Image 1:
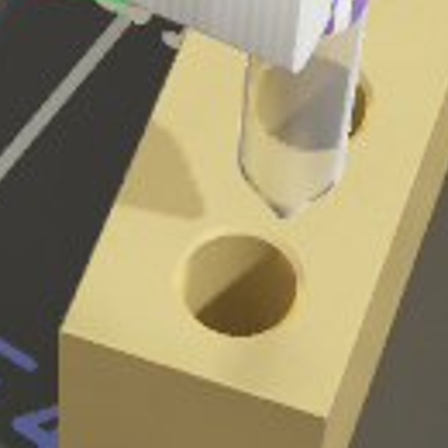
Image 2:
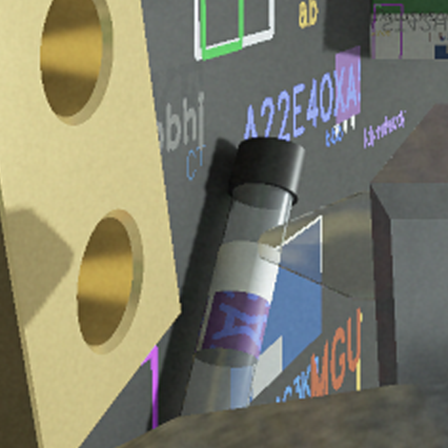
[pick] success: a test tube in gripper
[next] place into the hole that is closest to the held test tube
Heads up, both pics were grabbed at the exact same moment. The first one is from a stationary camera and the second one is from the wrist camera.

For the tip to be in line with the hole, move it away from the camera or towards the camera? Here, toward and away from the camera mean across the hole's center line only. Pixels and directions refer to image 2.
Towards
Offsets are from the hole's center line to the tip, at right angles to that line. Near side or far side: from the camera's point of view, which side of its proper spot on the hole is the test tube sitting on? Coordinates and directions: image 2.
Far side
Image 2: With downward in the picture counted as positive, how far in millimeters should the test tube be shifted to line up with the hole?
+3.8 mm
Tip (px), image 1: (284, 207)
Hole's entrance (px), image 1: (239, 281)
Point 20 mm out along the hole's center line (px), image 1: (248, 190)
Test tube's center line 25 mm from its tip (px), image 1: (299, 83)
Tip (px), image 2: (262, 245)
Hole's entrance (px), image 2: (111, 280)
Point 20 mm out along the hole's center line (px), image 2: (297, 280)
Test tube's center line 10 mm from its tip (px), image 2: (353, 245)
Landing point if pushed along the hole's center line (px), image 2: (125, 245)
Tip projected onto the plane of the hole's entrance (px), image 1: (276, 275)
